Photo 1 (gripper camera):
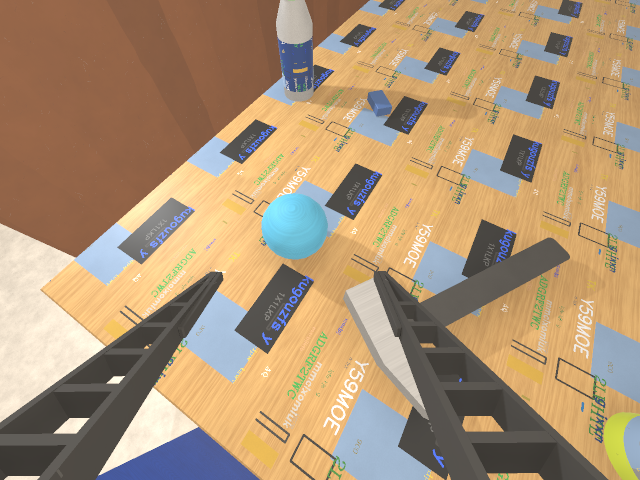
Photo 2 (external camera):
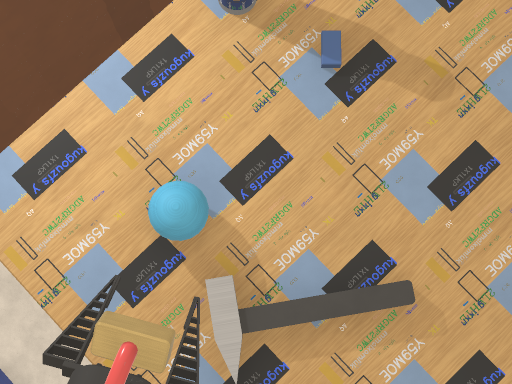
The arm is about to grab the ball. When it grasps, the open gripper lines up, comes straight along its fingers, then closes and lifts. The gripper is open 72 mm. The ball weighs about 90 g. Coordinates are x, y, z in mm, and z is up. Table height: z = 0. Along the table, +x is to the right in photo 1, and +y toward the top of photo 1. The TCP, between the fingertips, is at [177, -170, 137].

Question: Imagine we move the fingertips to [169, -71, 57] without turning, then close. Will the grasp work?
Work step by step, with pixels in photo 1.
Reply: Open fingertips: [262, 203] and [338, 202]
Their height above the table: 57 mm
Way in: clear.
The fingers overlap it by 16 mm from their tips.
They meet a corner or a slope.
That's too steep for friction to hold.
Answer: No.
